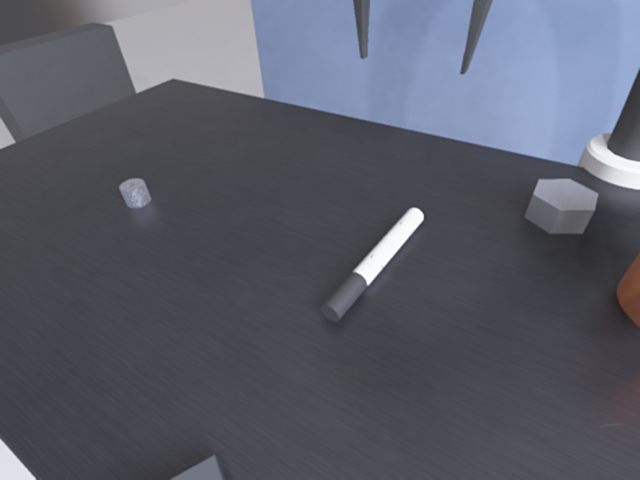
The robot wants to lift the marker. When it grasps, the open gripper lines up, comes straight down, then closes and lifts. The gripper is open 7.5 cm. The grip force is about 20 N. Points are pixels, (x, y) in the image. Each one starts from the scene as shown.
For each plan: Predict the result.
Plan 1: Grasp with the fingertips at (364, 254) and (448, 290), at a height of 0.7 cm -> It's held firmly, and lifts cleanly.
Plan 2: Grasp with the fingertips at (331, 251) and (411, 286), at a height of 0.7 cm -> It's held firmly, and lifts cleanly.
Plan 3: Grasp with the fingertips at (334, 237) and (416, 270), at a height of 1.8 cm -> The fingers miss it, and close on air.
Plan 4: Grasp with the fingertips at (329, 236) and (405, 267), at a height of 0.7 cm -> It's held firmly, and lifts cleanly.
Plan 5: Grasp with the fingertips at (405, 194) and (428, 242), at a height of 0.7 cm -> It slips out as the fingers close.
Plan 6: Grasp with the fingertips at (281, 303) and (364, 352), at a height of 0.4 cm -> The fingers miss it, and close on air.
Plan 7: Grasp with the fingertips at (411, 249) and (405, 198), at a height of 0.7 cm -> A finger catches its edge, and pushes it aside.
